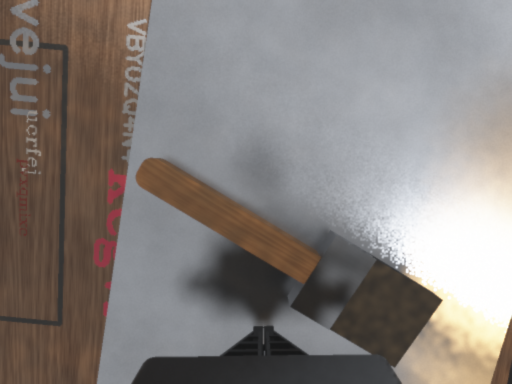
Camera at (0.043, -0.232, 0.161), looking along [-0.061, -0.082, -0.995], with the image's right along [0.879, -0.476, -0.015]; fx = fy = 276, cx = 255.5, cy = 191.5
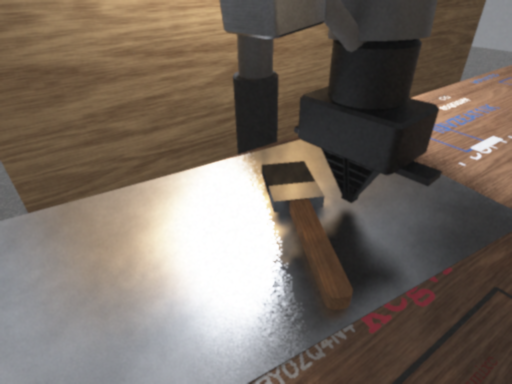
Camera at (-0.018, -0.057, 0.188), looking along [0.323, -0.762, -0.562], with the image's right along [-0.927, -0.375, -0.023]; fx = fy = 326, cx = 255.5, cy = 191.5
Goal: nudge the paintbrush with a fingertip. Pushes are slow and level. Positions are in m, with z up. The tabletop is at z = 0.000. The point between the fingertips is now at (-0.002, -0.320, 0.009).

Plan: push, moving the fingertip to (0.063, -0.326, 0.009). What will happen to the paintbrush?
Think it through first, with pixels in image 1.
The push goes from (263, 334) to (369, 293).
In image 1, it goes mostly right.
The center of mass is at (309, 266).
The push's line passes below the center of mass.
Pushing right, below the center of mass, turns it counterclockwise.
Answer: It slides, and turns counterclockwise by about 20° (seen from above).
